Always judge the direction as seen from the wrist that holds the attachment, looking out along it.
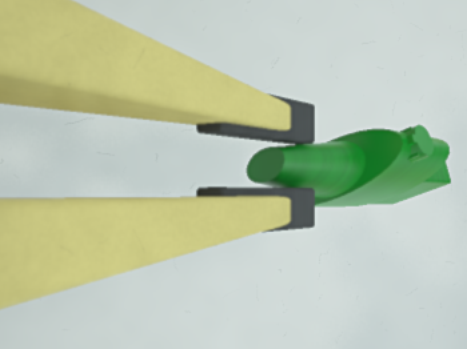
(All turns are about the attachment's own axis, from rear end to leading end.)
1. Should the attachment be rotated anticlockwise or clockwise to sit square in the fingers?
clockwise
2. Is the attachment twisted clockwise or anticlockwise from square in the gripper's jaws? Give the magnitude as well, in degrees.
18° anticlockwise
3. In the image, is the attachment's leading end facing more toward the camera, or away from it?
away
